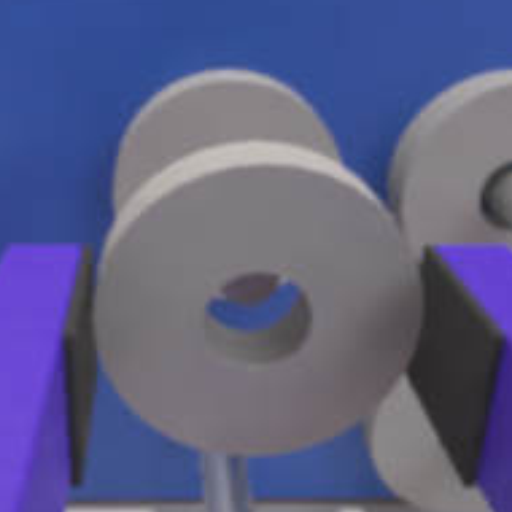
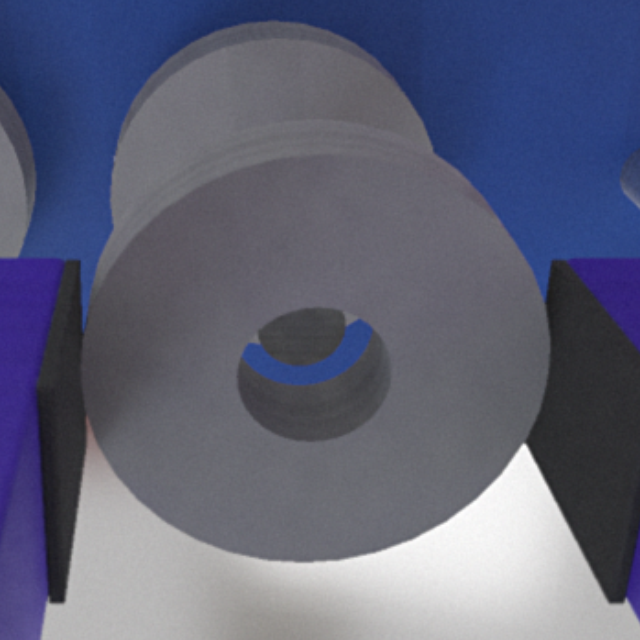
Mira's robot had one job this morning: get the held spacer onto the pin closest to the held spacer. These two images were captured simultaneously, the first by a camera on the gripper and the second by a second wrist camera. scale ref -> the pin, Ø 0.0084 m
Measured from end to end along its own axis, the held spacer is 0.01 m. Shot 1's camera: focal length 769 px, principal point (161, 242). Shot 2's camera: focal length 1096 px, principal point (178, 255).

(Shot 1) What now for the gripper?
It's lined up and straight, so slide it straight on.
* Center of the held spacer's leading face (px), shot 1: (249, 287)
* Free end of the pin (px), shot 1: (248, 277)
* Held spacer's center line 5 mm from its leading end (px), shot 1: (253, 304)
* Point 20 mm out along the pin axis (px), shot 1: (267, 355)
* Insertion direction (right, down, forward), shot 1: [0.00, -0.39, 0.92]
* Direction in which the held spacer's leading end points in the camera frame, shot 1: [0.00, -0.38, 0.92]
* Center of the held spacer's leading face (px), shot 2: (302, 324)
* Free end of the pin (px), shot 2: (301, 327)
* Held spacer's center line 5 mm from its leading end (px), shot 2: (308, 350)
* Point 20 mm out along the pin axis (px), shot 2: (327, 447)
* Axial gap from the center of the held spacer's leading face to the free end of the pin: 1 mm
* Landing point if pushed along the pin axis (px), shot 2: (301, 318)
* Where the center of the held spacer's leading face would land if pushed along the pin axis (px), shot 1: (248, 283)
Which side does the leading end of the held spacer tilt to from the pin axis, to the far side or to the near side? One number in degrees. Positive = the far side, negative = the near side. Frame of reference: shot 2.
0
